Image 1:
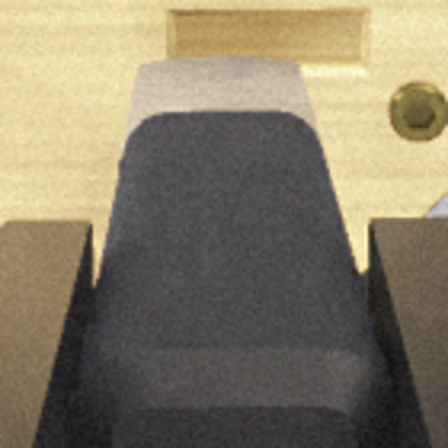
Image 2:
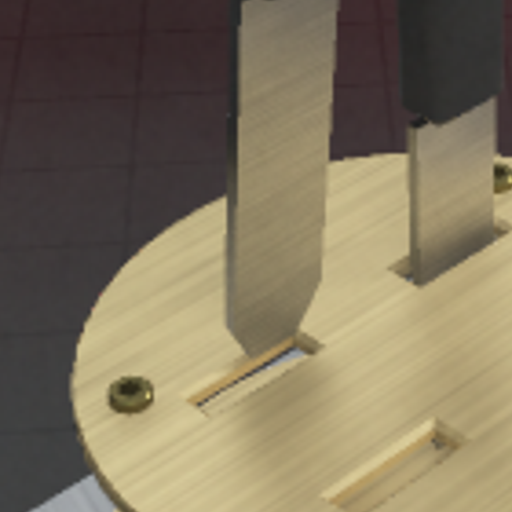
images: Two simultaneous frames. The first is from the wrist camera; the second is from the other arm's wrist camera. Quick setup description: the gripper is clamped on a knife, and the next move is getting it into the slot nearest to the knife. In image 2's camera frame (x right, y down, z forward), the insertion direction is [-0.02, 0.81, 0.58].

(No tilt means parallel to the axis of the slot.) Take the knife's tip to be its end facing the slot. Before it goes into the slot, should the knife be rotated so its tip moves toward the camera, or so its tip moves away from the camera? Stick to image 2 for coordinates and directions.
It should be rotated so its tip moves toward the camera.
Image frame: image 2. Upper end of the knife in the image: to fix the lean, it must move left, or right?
left
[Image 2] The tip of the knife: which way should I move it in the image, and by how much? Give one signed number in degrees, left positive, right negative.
-5°
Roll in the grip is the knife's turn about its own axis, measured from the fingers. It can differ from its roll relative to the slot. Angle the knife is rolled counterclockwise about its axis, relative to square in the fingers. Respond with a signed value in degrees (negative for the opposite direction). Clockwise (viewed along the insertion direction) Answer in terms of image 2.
0
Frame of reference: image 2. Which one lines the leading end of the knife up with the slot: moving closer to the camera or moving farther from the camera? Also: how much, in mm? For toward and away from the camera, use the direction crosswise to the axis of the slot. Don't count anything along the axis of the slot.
4.5 mm closer
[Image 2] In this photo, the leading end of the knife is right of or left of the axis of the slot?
right
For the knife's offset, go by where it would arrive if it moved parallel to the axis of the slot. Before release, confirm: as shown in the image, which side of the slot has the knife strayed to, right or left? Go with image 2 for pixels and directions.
Right
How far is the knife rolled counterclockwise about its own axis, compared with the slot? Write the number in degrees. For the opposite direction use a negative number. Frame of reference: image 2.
0
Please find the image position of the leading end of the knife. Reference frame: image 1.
(218, 61)
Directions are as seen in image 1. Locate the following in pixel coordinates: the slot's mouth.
(269, 43)
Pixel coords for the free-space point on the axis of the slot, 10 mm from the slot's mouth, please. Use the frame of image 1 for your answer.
(271, 70)
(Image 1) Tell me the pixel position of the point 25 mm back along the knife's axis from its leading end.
(220, 99)
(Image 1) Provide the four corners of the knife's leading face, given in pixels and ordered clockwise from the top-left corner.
(180, 57), (256, 56), (256, 66), (180, 66)
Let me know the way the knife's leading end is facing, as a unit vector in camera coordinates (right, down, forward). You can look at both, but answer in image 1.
[-0.02, -0.03, 1.00]
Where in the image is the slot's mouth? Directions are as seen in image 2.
(252, 370)
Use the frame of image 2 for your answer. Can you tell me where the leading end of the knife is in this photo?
(272, 345)
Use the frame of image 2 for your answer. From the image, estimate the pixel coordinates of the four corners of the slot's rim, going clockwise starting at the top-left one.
(186, 394), (291, 330), (317, 346), (211, 412)
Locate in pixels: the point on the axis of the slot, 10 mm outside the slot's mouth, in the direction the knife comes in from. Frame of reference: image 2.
(247, 311)
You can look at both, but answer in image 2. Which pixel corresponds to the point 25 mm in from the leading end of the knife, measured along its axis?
(277, 207)
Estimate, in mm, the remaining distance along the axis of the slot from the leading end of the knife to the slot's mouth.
0.3 mm
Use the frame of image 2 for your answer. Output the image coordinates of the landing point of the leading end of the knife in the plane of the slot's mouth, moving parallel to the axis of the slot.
(272, 346)
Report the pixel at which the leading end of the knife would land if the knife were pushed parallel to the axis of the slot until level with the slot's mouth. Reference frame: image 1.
(218, 60)
